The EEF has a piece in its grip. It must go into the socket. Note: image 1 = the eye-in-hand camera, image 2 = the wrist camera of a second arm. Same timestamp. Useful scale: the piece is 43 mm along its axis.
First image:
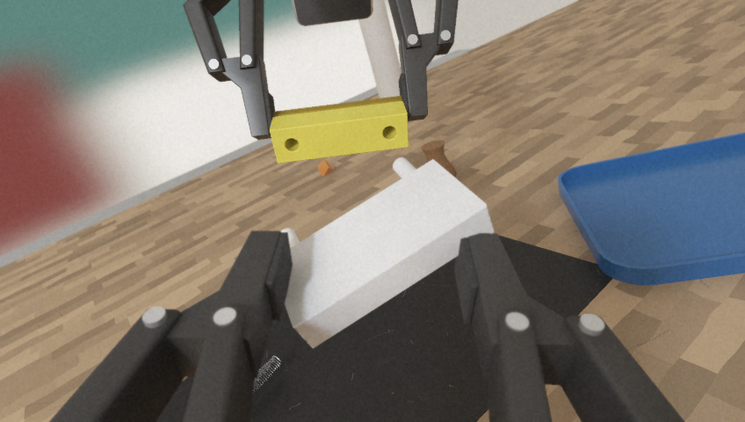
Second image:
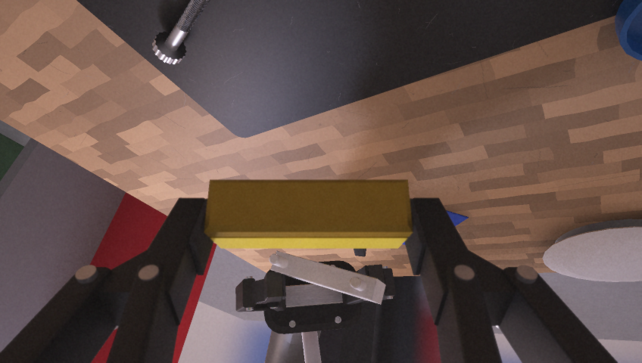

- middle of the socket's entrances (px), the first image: (340, 139)
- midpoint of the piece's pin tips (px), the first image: (343, 198)
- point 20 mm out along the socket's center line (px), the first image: (342, 160)
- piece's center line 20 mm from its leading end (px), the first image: (365, 230)
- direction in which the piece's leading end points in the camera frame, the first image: [-0.38, -0.52, 0.77]
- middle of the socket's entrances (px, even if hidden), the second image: (309, 225)
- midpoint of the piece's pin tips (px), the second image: (312, 269)
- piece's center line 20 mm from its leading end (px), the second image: (324, 275)
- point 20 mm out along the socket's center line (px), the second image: (310, 238)
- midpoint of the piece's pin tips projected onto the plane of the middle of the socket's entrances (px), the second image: (310, 242)
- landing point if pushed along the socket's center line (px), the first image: (339, 126)
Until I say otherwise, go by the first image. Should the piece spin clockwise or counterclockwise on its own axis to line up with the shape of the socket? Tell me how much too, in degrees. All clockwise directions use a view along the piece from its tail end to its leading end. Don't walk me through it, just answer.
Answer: 18° clockwise
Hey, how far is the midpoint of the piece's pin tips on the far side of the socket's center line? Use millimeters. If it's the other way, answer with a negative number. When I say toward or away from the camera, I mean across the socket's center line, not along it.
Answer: -6
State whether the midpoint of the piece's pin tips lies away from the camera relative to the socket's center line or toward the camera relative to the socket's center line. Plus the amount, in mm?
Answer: 6 mm toward
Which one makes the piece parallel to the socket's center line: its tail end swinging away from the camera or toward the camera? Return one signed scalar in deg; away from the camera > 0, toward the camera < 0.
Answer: 1
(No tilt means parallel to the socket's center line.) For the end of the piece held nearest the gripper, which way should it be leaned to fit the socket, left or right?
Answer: left
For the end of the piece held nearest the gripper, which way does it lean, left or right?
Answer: right
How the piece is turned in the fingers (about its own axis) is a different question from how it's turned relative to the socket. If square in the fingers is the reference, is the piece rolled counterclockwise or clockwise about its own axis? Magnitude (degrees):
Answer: 23° counterclockwise
